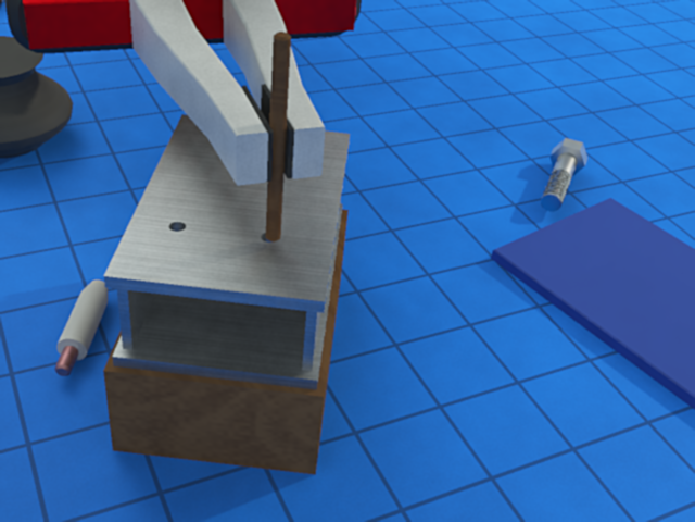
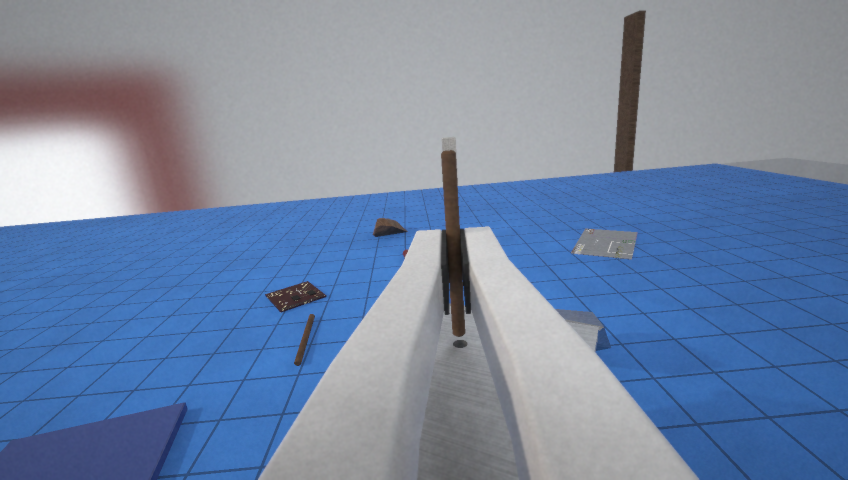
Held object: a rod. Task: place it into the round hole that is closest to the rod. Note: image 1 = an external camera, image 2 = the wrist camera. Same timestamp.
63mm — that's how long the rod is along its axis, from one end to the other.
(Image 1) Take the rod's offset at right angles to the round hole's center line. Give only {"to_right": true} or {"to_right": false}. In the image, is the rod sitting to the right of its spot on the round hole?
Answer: {"to_right": true}
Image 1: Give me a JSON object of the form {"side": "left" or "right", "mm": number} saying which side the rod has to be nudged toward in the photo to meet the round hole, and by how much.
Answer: {"side": "left", "mm": 1}
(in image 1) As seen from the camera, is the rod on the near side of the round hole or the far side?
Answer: near
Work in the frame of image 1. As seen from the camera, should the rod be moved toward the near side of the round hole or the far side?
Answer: far
